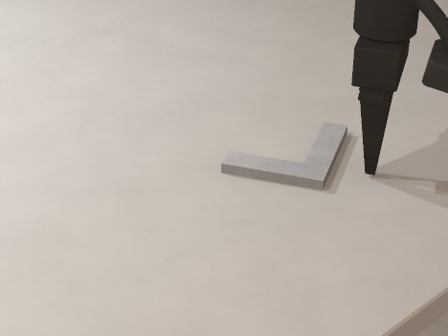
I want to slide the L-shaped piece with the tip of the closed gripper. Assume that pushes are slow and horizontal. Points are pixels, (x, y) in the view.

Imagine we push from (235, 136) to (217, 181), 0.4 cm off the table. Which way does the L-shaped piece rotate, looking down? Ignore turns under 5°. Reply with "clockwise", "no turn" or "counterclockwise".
counterclockwise
